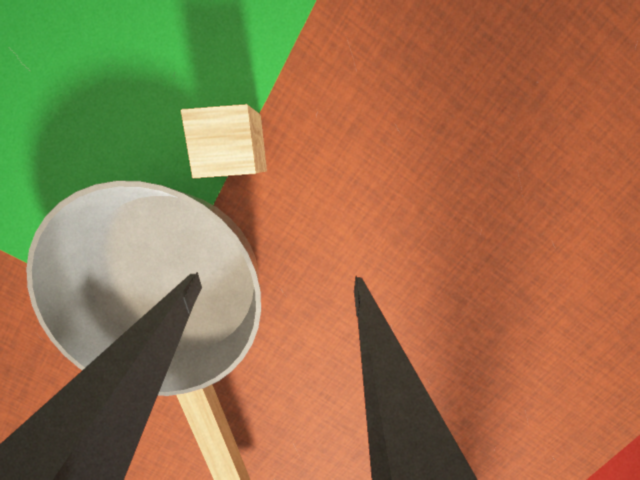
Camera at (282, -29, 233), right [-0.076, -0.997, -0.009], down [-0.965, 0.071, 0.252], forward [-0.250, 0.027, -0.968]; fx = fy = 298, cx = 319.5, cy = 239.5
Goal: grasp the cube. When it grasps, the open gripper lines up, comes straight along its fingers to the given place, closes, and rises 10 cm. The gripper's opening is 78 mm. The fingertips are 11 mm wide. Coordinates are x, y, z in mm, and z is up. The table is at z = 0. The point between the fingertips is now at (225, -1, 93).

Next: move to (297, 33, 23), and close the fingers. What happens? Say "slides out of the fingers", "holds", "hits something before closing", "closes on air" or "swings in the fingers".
holds
